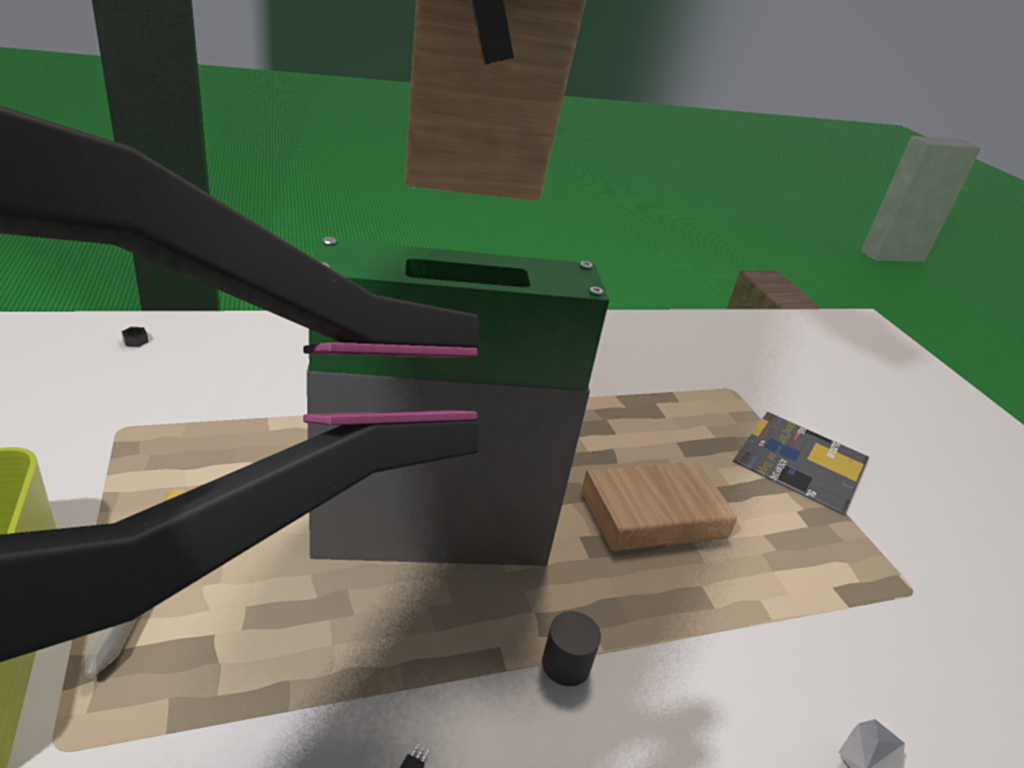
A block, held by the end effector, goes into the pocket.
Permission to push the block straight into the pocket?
Not yet. Tilt the block's back end 15 degrees away from the camera, pivoting on its bottom. Shift the block 2.3 mm right and 5.7 mm away from the camera. Then guide it straight in.
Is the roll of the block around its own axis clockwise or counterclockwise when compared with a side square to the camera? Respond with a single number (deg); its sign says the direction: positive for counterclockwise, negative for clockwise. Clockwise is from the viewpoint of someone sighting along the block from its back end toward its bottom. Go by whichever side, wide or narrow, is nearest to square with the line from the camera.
5
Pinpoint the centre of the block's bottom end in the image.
[473, 180]
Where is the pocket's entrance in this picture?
[468, 272]
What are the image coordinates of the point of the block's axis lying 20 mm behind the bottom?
[479, 137]
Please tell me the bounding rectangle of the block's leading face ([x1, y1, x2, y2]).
[404, 159, 541, 201]
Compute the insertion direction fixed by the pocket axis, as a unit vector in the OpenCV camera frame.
[-0.14, 0.82, 0.56]
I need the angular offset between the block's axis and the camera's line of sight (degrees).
56
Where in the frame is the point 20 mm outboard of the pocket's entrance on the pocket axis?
[472, 231]
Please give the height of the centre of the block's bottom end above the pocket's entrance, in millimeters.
44.9
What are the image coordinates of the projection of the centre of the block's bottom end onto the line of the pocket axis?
[479, 176]
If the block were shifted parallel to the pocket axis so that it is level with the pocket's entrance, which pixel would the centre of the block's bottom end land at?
[462, 277]
